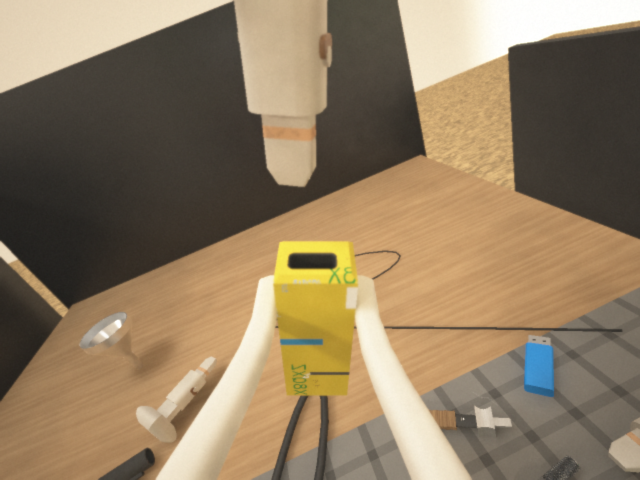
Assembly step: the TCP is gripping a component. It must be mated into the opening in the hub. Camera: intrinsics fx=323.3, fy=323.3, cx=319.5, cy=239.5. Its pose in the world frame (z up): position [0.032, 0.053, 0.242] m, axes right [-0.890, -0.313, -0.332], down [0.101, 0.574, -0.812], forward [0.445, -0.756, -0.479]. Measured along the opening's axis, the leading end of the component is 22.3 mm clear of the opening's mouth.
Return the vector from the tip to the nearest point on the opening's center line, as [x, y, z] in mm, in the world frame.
[-8.1, 7.7, -3.0]
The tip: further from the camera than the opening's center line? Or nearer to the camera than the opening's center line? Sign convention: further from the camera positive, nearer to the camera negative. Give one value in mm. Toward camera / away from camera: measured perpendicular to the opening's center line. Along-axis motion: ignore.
10
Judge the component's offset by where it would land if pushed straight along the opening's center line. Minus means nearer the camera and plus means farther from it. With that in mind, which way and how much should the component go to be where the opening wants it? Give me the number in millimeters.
-10 mm
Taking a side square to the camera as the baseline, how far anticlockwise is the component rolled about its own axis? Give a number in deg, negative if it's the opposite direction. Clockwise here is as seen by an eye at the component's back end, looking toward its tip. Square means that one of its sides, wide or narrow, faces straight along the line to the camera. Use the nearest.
-19
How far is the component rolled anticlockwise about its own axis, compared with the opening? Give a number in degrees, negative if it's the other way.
-13
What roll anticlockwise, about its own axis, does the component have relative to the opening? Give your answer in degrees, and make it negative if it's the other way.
-13
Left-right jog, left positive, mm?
-5 mm
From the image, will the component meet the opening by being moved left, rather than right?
No
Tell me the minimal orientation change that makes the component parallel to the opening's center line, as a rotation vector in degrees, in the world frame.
[-1, -1, 0]
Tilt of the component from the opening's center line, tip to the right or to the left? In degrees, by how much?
0°
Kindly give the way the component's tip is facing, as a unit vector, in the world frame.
[0.34, 0.02, -0.94]
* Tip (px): [292, 182]
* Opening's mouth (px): [312, 260]
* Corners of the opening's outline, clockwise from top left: [290, 253], [335, 253], [335, 268], [288, 268]
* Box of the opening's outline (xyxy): [288, 253, 335, 268]
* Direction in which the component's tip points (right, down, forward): [0.01, 0.81, 0.59]
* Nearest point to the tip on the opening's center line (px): [311, 199]
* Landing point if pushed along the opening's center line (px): [296, 241]
